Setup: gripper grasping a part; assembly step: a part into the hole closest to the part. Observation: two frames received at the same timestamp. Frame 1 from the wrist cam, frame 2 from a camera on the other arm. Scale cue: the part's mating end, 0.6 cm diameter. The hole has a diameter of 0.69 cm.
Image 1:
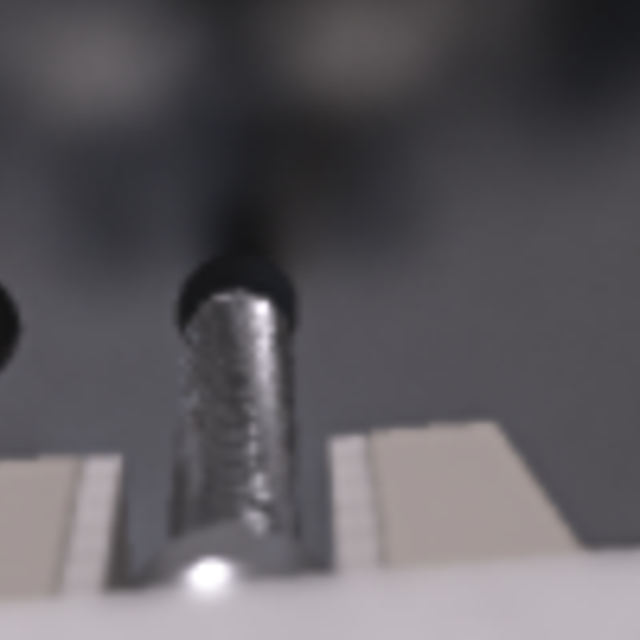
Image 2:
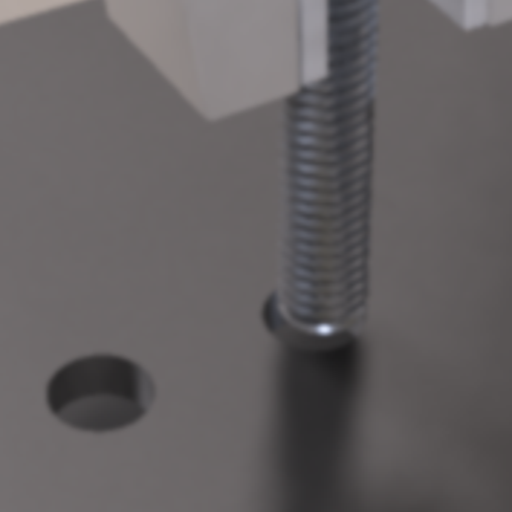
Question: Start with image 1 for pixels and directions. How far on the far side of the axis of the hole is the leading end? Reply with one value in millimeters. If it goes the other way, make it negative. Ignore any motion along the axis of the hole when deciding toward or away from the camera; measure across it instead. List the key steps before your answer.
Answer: Image 1: leading end at [238, 340], hole at [237, 311]
Image 2: leading end at [322, 304], hole at [314, 314]
Let g be the gap along the axis, d the offset away from image 1's camera, and s the offset to the right in image 1
s ≈ 0.1 mm
In image 1 it looks 1.6 mm out along the axis: 0.37 g + 0.93 d = 1.6
In image 2 it looks 0.6 mm out along the axis: 0.72 g - 0.61 d + 0.33 s = 0.6
Solving: g = 1.7 mm, d = 1.1 mm
Answer: 1.1
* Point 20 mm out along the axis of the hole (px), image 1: [237, 472]
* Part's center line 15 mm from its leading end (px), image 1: [236, 454]
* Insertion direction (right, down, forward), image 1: [-0.06, -0.17, 0.98]
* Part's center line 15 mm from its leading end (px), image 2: [326, 124]
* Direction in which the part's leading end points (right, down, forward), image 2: [-0.05, 0.77, 0.63]
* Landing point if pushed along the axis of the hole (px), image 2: [322, 323]
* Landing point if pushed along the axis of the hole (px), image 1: [238, 328]
